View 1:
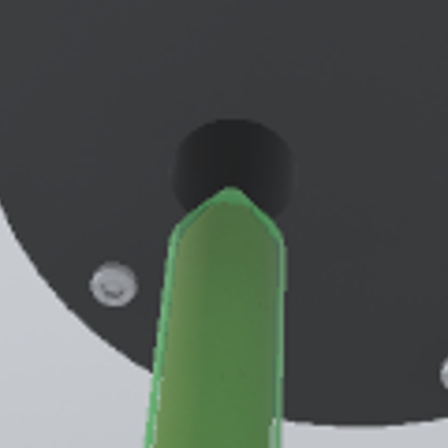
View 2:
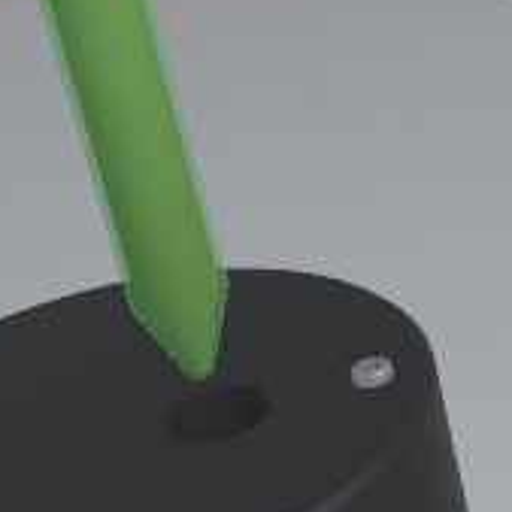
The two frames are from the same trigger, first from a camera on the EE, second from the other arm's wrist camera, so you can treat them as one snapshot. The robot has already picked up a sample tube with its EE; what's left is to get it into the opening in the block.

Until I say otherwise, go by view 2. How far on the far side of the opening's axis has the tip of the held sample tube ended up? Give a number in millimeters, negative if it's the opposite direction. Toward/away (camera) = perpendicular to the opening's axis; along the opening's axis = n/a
-0.4
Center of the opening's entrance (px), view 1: [233, 176]
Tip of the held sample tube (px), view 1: [230, 200]
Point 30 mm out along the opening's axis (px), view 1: [222, 327]
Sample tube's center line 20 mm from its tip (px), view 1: [223, 300]
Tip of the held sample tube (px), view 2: [201, 373]
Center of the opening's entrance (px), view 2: [215, 414]
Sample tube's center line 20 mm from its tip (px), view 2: [160, 229]
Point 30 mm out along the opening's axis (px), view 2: [155, 198]
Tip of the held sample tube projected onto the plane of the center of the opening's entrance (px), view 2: [213, 416]
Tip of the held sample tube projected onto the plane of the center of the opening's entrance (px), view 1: [232, 172]
